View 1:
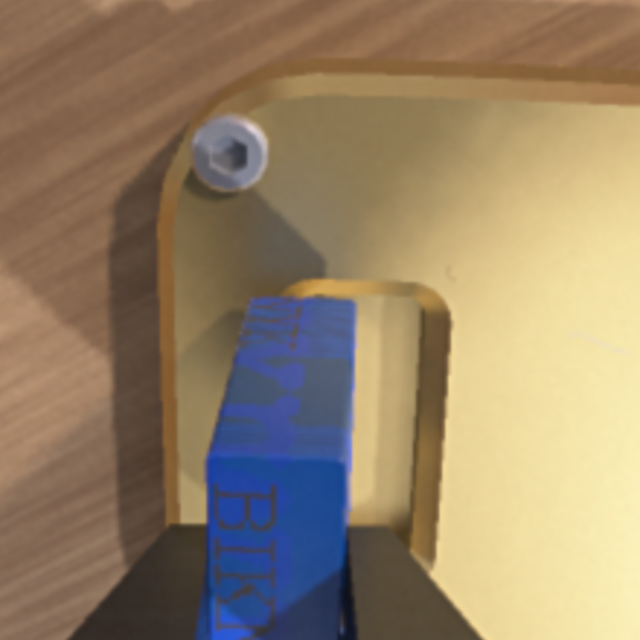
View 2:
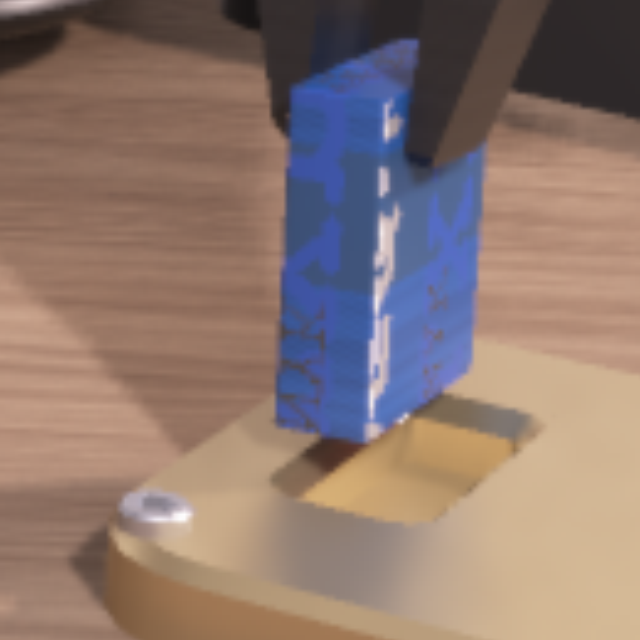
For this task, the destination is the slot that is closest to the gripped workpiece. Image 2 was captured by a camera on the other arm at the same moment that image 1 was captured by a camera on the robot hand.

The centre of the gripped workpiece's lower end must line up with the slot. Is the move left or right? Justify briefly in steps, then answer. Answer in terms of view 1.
Leading end at [300, 431], slot at [355, 445]
Gap along the axis ≈ 2.7 mm
Pushed straight in, it lands at [301, 415]
Its miss has a component of 54.4 px left
Scale that way ≈ 12.78 px/mm
Offset = 54.4 / 12.78 = 4.3 mm
Answer: Right
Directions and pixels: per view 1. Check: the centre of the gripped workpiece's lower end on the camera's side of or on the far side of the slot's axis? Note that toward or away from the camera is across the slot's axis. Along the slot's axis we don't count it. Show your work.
View 1: leading end at [300, 431], slot at [355, 445]
View 2: leading end at [375, 397], slot at [410, 452]
Let g be the gap along the axis, d the offset away from view 1's camera, and s the offset to the right in view 1
s ≈ -4.3 mm
In view 1 it looks -1.3 mm out along the axis: 0.46 g + 0.89 d + 0.04 s = -1.3
In view 2 it looks 4.0 mm out along the axis: 0.93 g - 0.35 d - 0.12 s = 4.0
Solving: g = 2.7 mm, d = -2.7 mm
Answer: Camera's side
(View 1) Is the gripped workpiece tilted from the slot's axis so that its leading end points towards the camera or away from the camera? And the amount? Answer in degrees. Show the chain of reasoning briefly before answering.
If it were straight, the gripped workpiece would be seen about 26° from end-on
It's seen about 25° from end-on
Its back end leans 26 - 25 = 1° towards the camera, so its leading end points away from the camera
Answer: 1 degree away
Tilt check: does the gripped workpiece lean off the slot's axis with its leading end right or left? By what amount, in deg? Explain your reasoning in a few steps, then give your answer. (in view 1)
Leading end at [300, 431]
20 mm back along its center line: [282, 564]
If it were straight, that would be at [297, 572]
The difference has a component of 14.9 px left
At about 15.82 px/mm, that's 14.9 / 15.82 = 0.9 mm
Its back end leans asin(0.9 / 20) = 3° that way, so its leading end points right
Answer: 3 degrees right
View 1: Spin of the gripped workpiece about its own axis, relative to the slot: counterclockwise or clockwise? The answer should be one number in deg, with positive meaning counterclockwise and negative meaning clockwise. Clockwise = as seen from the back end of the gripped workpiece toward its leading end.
0
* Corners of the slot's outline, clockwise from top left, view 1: [293, 302], [428, 305], [411, 574], [289, 572]
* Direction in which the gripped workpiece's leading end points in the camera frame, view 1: [0.06, -0.41, 0.91]
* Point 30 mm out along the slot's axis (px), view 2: [448, 78]
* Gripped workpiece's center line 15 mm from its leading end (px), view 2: [386, 213]
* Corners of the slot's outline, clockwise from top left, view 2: [287, 485], [410, 393], [526, 421], [411, 516]
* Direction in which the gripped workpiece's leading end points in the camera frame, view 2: [-0.03, 0.95, 0.30]
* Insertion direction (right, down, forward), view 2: [-0.06, 0.94, 0.34]
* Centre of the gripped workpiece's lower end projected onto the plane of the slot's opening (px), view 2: [372, 430]
